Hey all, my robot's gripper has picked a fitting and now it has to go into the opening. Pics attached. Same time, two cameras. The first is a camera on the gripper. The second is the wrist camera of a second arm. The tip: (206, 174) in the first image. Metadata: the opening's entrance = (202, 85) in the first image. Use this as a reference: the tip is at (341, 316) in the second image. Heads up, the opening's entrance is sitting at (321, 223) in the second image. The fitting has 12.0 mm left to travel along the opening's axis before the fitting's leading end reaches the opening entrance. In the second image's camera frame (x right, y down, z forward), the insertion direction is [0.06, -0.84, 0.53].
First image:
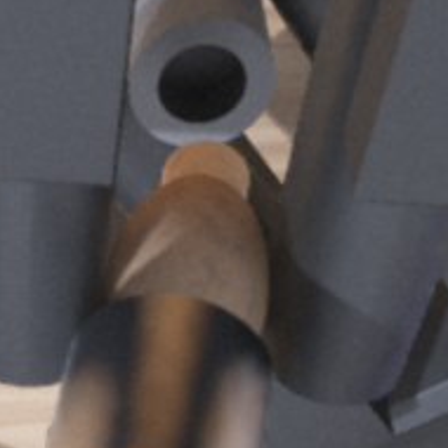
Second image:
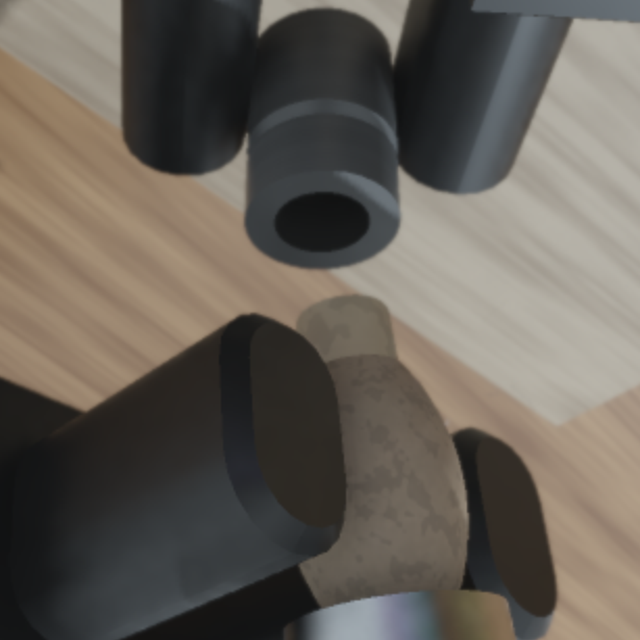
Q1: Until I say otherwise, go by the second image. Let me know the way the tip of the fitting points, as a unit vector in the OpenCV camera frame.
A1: [-0.09, -0.90, 0.42]

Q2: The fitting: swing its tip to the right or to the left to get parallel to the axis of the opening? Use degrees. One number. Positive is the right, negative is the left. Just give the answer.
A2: 7.7

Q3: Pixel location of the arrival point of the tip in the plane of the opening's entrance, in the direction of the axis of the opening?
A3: (339, 214)

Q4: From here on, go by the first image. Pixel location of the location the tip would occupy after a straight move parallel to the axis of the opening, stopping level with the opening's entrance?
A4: (197, 102)

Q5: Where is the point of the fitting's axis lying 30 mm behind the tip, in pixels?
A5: (167, 388)

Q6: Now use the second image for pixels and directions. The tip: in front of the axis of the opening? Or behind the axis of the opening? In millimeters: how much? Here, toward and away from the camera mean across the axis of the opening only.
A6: in front, 1.2 mm

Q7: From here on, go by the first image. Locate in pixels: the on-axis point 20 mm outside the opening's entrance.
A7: (218, 210)

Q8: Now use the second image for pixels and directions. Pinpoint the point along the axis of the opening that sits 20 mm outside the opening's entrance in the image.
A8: (323, 398)

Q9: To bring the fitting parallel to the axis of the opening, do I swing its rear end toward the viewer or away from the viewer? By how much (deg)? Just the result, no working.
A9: toward, 8.2°

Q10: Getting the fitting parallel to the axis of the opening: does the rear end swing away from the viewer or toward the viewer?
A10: toward

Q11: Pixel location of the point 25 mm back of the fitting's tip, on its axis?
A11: (387, 583)

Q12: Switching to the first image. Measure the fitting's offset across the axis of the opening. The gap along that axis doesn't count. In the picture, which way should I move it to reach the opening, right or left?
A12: right

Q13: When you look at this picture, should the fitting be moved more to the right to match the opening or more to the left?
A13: right
